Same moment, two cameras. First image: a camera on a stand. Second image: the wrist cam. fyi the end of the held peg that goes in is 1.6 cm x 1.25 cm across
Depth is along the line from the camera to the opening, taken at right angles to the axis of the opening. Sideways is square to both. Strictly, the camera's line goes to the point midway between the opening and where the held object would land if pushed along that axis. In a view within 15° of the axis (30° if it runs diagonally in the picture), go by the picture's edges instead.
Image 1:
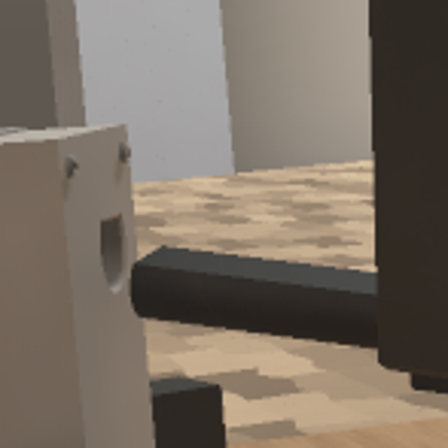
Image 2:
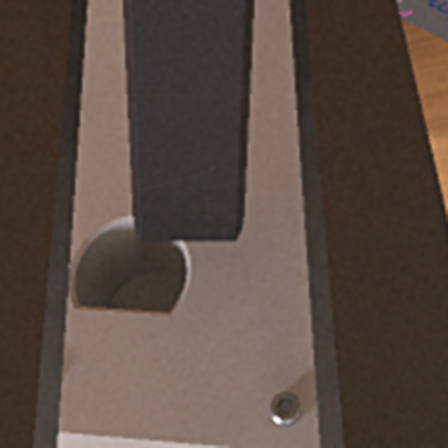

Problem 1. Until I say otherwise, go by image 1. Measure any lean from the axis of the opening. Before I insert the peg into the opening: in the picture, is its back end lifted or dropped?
Dropped
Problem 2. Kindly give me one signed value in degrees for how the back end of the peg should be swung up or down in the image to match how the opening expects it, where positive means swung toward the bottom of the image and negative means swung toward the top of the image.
-10°
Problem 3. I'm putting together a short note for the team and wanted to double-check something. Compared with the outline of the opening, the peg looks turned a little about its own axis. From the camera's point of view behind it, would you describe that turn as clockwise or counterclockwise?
Counterclockwise
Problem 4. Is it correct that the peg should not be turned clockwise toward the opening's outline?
No
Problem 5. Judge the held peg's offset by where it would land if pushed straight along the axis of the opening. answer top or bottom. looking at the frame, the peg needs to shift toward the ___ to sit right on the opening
top
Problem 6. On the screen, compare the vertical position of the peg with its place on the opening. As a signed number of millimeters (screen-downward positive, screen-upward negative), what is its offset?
+6 mm
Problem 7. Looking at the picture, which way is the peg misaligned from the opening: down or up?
Down
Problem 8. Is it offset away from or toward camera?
Toward
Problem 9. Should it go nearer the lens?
No
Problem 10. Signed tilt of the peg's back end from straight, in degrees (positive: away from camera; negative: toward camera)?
-10°
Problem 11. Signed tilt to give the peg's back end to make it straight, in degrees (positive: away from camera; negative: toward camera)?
+10°
